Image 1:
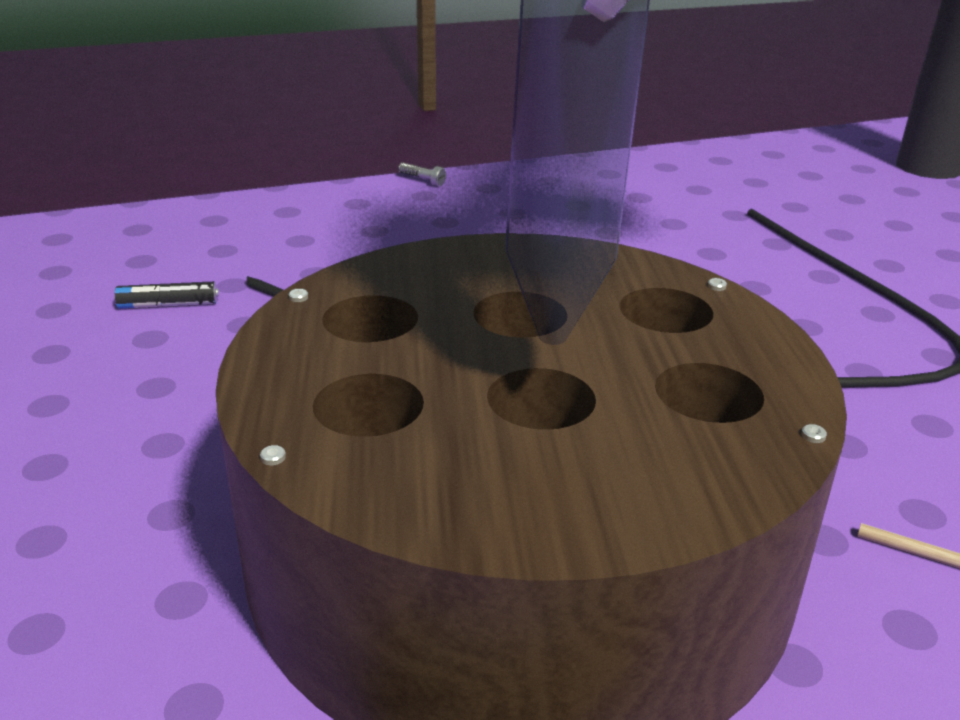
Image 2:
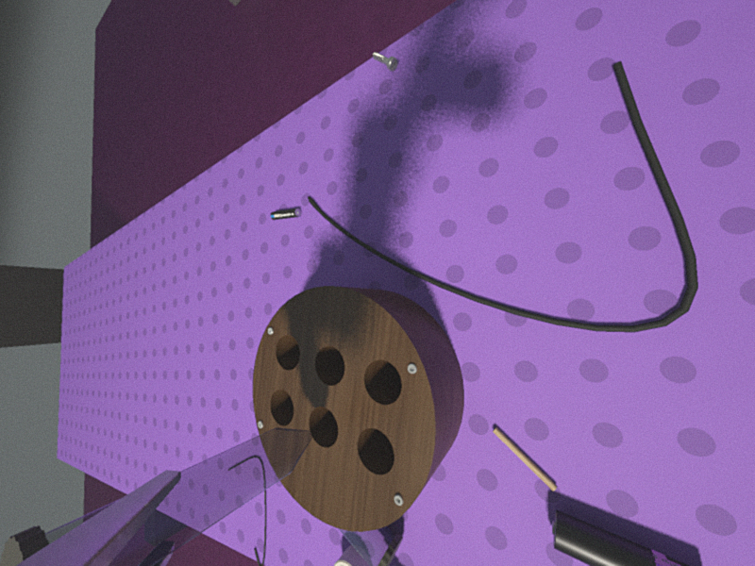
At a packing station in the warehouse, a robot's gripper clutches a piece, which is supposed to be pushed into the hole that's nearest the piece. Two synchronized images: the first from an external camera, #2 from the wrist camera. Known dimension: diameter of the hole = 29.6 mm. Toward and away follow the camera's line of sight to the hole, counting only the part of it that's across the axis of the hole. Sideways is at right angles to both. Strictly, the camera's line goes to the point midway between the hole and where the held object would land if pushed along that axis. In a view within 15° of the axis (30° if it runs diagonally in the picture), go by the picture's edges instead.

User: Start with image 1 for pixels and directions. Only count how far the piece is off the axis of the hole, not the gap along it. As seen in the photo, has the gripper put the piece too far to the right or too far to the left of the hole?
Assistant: It has put it too far to the right.
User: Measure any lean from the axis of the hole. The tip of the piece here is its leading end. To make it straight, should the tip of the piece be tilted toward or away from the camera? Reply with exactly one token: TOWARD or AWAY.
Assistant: AWAY
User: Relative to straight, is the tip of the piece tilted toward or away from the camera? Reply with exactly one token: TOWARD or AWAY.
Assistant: TOWARD
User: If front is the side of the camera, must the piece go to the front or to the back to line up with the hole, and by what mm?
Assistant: To the front, 1.8 mm.
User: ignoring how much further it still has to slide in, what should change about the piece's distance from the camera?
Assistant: make it closer
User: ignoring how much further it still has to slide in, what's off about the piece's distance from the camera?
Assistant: it's too far
